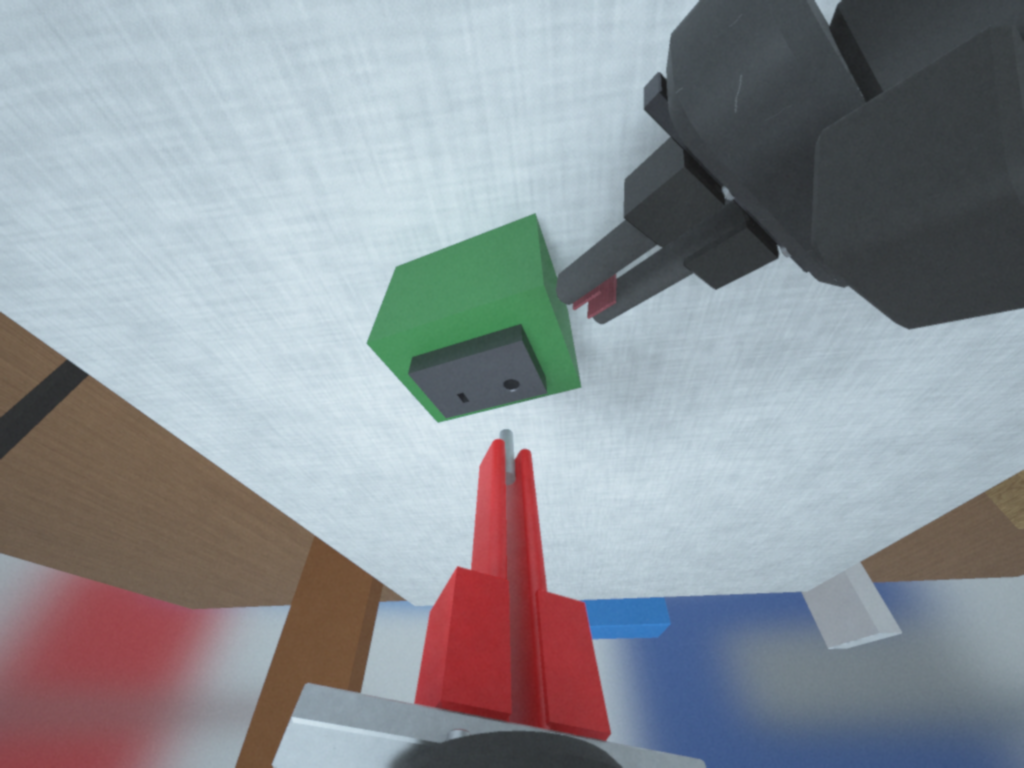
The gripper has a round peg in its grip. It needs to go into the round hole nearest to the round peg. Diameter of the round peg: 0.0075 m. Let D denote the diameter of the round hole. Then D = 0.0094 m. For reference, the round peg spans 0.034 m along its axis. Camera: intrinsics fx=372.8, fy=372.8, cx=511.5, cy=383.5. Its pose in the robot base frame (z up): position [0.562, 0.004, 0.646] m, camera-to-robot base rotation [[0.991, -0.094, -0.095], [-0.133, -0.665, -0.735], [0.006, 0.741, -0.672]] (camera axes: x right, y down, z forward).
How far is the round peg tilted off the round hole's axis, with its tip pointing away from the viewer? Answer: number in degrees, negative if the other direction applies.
21
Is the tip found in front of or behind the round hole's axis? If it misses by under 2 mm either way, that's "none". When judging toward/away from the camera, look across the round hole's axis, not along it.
behind
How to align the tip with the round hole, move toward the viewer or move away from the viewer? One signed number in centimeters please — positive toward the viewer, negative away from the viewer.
0.3
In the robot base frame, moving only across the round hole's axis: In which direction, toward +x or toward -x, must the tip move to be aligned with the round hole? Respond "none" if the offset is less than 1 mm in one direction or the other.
+x
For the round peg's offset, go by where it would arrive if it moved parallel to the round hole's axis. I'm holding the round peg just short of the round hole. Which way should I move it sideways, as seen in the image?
Right.
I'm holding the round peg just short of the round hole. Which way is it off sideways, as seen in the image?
Left.
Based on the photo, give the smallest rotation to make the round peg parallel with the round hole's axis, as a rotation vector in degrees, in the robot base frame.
[20, -4, 0]
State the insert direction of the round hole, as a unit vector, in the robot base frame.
[0.00, 0.00, -1.00]
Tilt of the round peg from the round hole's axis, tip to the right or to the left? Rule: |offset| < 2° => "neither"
neither
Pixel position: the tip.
[506, 434]
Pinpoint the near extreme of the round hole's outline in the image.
[511, 379]
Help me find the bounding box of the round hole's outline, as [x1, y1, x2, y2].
[503, 379, 519, 390]
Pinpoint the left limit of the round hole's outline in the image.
[503, 385]
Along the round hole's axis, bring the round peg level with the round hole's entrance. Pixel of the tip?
[506, 388]
